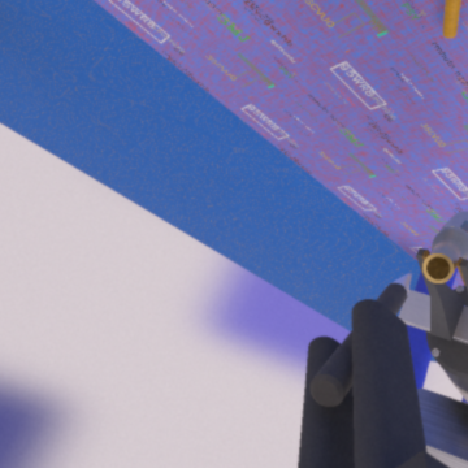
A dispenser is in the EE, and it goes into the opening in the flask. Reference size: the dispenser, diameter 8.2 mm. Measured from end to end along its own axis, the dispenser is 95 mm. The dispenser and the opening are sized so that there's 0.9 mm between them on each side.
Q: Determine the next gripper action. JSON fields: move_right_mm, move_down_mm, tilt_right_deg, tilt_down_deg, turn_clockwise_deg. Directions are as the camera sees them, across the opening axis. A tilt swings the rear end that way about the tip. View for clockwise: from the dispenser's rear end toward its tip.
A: {"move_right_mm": 9.0, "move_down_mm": 0.4, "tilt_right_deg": 0, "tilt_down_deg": -2, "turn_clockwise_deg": 0}
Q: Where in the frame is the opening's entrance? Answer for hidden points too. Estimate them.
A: (438, 268)
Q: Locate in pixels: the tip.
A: (409, 275)
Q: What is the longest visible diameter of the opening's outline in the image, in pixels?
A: 24 px
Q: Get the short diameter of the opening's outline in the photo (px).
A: 23 px
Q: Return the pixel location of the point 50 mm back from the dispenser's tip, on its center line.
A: (376, 321)
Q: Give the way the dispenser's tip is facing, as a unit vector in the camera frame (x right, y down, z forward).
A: [0.29, -0.25, 0.92]
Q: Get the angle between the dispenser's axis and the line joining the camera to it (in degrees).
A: 20°
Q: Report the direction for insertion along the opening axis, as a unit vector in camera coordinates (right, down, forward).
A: [0.30, -0.22, 0.93]
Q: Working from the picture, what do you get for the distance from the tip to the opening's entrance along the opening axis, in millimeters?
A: 15.6 mm
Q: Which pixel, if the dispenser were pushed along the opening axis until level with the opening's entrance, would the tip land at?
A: (416, 266)
